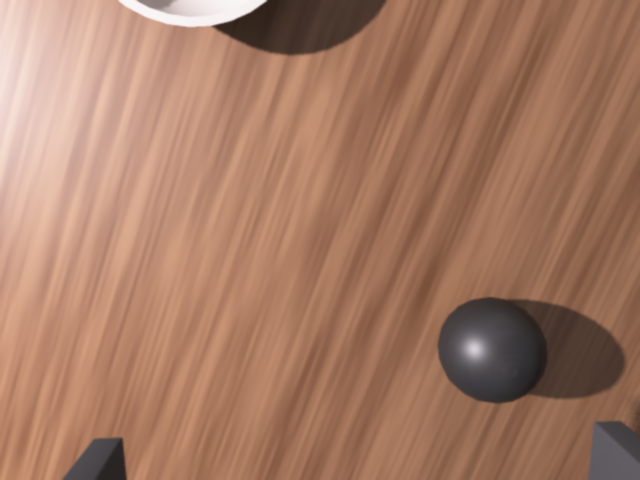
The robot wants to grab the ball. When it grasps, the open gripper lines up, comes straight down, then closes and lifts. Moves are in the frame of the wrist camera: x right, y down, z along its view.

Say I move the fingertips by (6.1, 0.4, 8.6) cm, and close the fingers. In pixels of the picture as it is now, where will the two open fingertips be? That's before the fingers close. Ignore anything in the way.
(389, 371) and (627, 364)

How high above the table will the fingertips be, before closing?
4.0 cm

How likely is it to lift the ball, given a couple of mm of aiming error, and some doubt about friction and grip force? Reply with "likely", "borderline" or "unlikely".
unlikely

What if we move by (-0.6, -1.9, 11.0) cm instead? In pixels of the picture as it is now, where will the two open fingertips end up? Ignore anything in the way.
(218, 300) and (431, 295)
